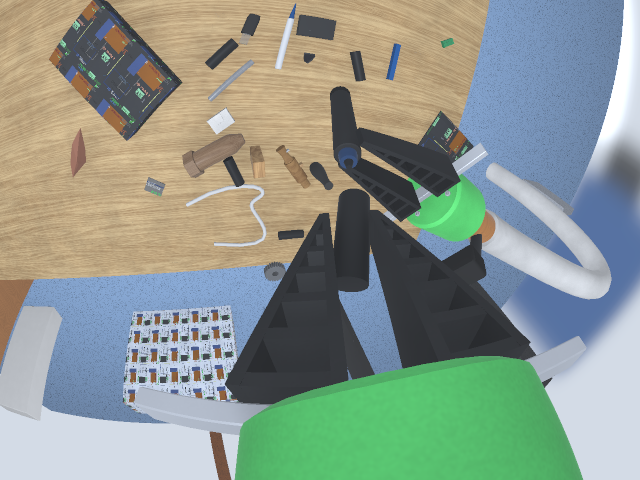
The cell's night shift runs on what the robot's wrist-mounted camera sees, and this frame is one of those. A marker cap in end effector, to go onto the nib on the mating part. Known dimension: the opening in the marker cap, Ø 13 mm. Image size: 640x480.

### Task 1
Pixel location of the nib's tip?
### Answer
[349, 167]
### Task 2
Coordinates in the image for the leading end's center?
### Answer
[354, 199]
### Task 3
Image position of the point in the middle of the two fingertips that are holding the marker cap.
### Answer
[349, 225]
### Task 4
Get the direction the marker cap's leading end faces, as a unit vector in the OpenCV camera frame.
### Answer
[0.10, -0.83, 0.55]
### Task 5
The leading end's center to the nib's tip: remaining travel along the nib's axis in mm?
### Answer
28 mm
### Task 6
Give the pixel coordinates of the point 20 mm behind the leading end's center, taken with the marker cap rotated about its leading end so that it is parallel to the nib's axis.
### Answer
[357, 230]
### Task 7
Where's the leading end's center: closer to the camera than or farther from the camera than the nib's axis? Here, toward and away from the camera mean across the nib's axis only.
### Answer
Closer
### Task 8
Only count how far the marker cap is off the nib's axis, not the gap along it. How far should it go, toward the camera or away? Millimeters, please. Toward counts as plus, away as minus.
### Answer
-3 mm
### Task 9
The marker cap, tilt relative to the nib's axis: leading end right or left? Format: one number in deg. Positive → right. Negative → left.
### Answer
7
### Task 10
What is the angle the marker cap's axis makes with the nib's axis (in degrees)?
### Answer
7
